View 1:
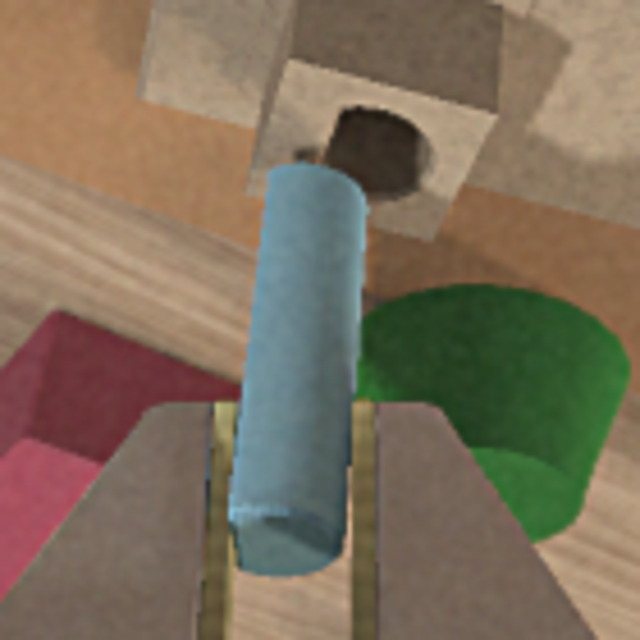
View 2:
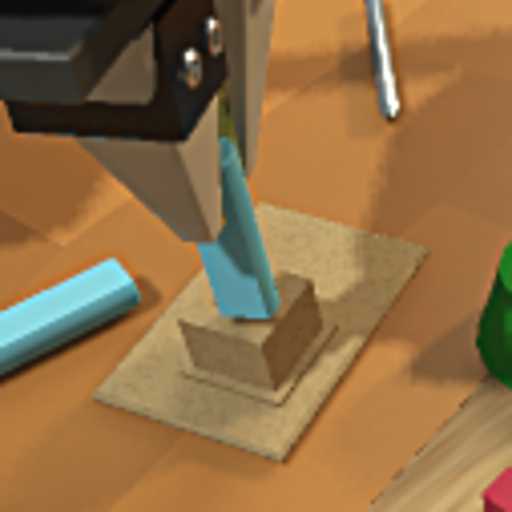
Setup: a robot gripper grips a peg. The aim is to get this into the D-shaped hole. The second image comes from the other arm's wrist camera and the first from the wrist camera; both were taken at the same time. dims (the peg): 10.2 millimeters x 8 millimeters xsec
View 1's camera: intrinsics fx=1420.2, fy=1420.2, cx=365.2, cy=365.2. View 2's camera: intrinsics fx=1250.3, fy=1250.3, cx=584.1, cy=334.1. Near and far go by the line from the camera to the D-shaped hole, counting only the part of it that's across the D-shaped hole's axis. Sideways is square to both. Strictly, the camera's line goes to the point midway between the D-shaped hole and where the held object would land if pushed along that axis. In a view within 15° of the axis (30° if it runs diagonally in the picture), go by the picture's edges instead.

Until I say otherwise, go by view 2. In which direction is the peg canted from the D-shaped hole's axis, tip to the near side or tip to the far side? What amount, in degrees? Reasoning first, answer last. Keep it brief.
If it were straight, the peg would be seen about 46° from end-on
It's seen about 50° from end-on
Its rear end leans 50 - 46 = 4° to the far side, so its tip points to the near side
=> near side, 4°
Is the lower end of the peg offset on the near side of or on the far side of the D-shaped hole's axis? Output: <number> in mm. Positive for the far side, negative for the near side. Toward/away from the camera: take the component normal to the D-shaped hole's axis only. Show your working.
View 2: tip at (250, 307), D-shaped hole at (245, 298)
View 1: tip at (306, 201), D-shaped hole at (365, 156)
Let g be the gap along the axis, d the offset away from view 2's camera, and s the offset to the right in view 2
s ≈ 0.4 mm
In view 2 it looks -1.8 mm out along the axis: 0.73 g + 0.68 d = -1.8
In view 1 it looks 4.2 mm out along the axis: 0.74 g - 0.36 d + 0.56 s = 4.2
Solving: g = 2.7 mm, d = -5.5 mm
=> -5.5
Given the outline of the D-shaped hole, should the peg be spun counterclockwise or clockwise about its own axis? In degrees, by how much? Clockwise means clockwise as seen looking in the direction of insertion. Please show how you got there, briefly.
Across its tip, its midline runs from (225, 306) to (276, 309)
Matched to the D-shaped hole, that would run from (228, 302) to (273, 314)
So it's rolled about 16° counterclockwise
=> clockwise, 16°
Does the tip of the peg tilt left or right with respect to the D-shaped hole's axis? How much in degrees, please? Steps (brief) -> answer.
Tip at (250, 307)
10 mm back along its center line: (236, 263)
If it were straight, that would be at (237, 265)
The difference has a component of 0.5 px left
At about 6.23 px/mm, that's 0.5 / 6.23 = 0.1 mm
Its rear end leans asin(0.1 / 10) = 1° that way, so its tip points right
=> right, 1°
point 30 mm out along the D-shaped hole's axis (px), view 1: (326, 472)
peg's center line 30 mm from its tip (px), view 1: (276, 515)
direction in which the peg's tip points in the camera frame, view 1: [0.05, -0.81, 0.58]
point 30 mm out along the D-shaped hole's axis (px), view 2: (204, 165)
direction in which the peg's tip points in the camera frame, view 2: [0.04, 0.71, 0.70]
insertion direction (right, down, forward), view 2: [0.01, 0.68, 0.73]
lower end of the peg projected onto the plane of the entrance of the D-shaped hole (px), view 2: (253, 319)
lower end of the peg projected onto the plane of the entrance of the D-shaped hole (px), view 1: (310, 176)
